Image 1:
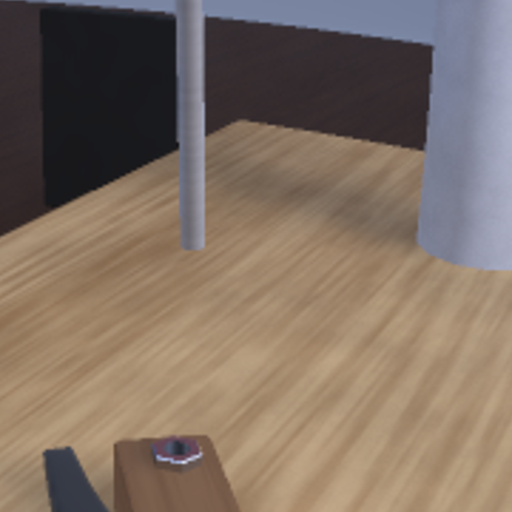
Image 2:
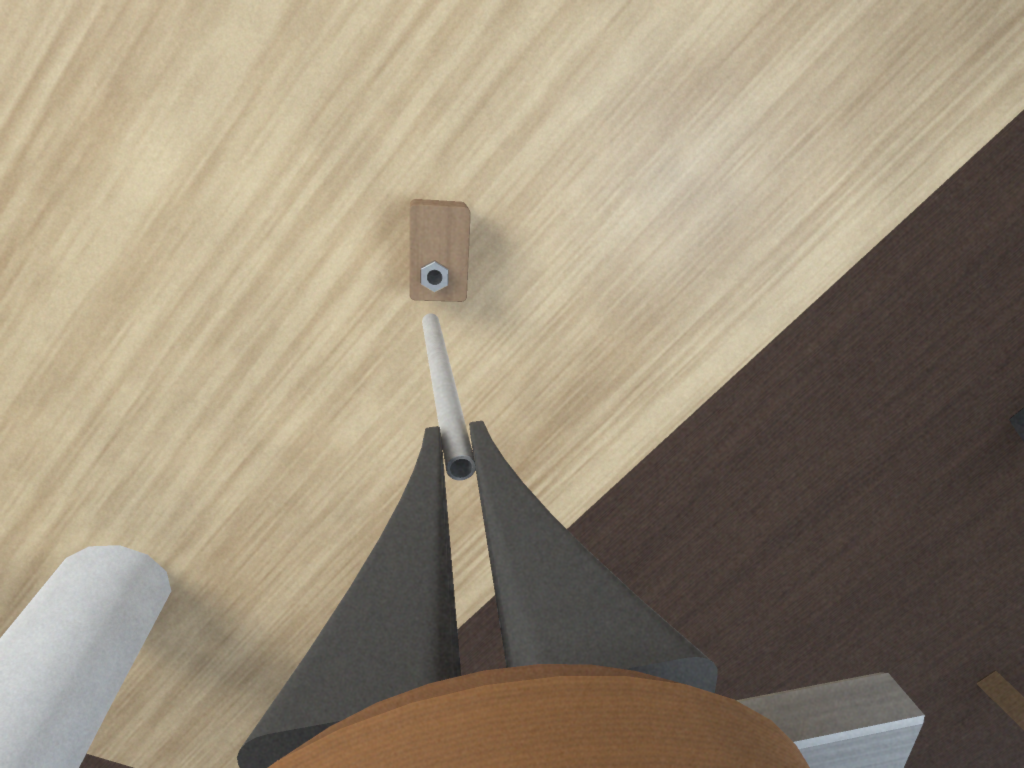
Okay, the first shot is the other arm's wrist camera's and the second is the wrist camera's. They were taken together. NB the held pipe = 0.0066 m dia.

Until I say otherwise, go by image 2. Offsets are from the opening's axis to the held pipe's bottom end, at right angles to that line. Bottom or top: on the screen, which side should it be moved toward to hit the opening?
top

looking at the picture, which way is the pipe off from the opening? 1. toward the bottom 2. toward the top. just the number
1

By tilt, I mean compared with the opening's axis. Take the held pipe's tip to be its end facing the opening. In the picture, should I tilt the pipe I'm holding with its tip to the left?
No

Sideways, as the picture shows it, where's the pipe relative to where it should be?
Too far left

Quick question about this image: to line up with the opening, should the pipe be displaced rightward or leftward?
It should be displaced rightward.

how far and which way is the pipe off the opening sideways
3.3 mm left
